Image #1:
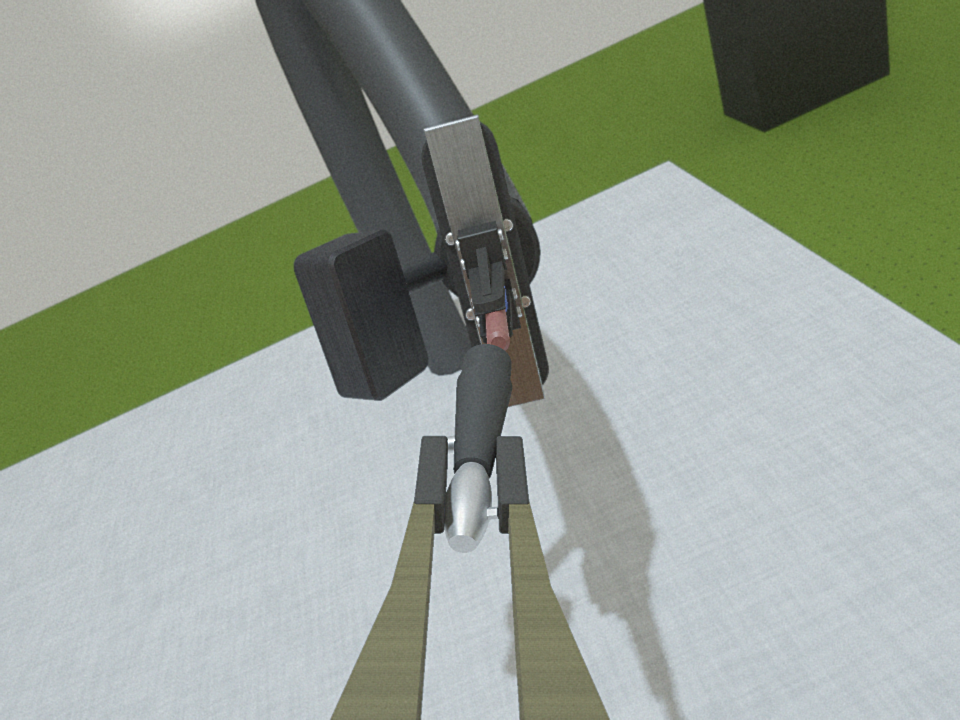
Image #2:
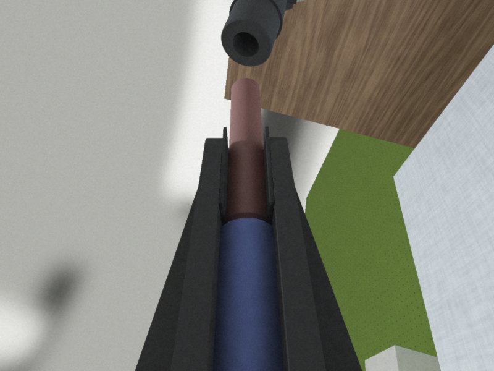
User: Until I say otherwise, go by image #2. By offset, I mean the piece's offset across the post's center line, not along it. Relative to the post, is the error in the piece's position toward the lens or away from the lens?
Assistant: Toward the lens
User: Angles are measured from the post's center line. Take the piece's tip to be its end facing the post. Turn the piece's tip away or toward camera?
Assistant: toward
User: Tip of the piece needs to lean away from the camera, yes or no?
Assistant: No
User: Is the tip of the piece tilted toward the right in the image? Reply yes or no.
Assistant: no
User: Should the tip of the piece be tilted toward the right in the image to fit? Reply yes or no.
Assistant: yes
